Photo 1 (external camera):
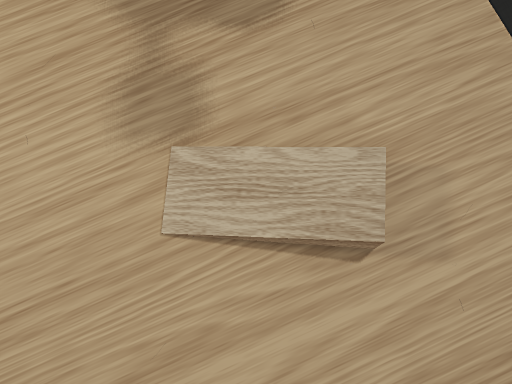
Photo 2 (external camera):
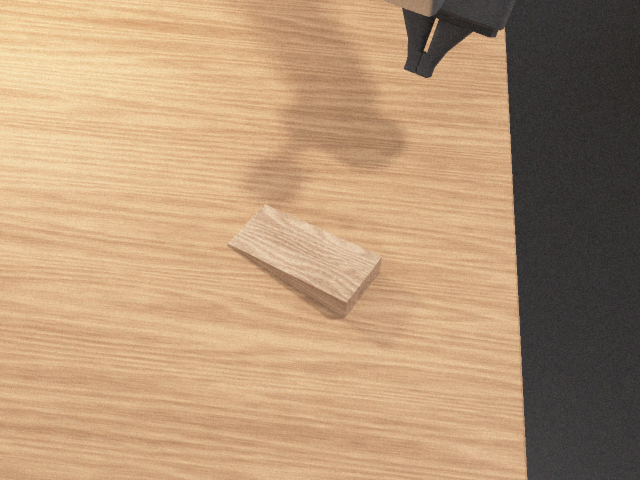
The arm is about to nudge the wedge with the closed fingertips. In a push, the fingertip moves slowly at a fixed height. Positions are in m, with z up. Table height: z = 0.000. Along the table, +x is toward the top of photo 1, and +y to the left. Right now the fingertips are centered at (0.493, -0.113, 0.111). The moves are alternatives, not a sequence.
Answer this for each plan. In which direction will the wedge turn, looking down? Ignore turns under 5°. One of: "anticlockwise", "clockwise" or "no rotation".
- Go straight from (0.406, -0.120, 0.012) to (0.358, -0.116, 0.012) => clockwise
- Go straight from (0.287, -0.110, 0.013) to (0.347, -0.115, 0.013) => anticlockwise
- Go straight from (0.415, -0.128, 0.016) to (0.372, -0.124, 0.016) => clockwise
